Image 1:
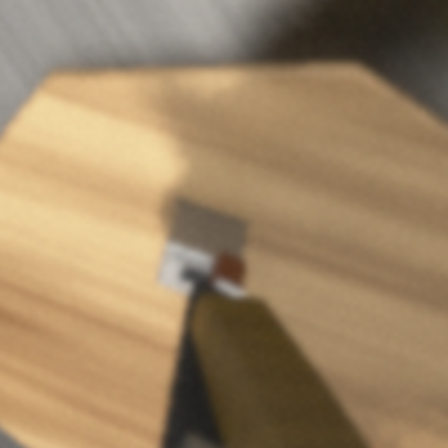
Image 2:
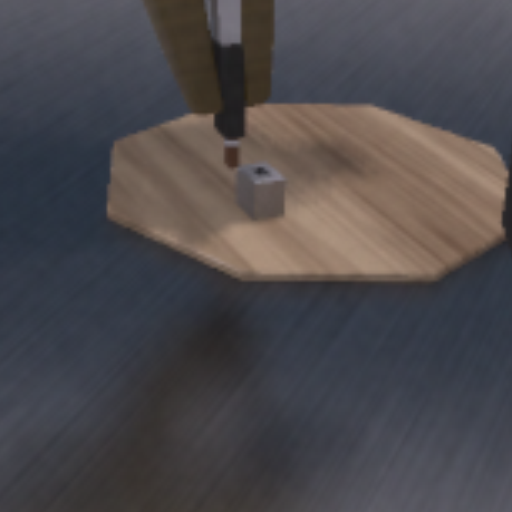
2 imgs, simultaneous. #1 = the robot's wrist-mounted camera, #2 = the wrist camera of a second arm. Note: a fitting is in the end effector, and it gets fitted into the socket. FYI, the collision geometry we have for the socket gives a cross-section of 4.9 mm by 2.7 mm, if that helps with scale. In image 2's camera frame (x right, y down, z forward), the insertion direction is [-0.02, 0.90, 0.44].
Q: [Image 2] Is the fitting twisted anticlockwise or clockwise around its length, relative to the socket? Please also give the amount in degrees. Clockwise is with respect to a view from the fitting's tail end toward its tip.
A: Can't tell exactly from this view: probably between 37 deg clockwise and 3 deg anticlockwise. A closer look or another angle would help.
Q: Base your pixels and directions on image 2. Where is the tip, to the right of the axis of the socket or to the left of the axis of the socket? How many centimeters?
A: left, 0.65 cm
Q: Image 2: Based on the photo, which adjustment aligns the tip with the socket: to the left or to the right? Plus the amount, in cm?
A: right, 0.65 cm
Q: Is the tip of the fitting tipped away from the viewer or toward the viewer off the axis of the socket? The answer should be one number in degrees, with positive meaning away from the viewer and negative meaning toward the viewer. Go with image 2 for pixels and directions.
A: 1
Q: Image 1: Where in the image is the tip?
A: (231, 262)
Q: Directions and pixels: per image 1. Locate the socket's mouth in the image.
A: (197, 278)
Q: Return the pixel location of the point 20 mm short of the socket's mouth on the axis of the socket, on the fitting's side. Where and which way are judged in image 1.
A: (171, 412)
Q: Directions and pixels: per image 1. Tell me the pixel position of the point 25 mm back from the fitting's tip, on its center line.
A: (209, 430)
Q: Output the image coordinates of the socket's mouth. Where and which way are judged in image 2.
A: (261, 171)
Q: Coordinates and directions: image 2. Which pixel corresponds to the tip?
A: (231, 165)
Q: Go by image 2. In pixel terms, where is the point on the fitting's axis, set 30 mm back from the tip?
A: (226, 33)
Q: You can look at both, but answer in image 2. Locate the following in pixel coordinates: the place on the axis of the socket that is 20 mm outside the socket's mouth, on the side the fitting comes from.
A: (265, 84)
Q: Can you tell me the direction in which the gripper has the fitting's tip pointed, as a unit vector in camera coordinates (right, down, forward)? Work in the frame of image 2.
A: [0.05, 0.89, 0.46]
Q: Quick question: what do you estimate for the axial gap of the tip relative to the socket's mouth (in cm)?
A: 0.10 cm
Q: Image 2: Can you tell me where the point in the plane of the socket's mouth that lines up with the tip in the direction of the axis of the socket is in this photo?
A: (231, 169)
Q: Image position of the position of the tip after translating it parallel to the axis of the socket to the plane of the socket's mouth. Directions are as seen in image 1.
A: (232, 256)
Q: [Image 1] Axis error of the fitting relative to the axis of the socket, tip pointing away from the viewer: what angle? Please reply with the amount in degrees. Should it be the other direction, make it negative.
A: 4
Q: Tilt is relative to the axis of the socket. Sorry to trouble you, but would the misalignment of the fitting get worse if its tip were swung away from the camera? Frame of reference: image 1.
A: Yes
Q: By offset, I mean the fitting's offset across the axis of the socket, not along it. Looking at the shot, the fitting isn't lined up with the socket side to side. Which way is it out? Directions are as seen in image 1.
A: Right
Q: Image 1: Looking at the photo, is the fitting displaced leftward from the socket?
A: No
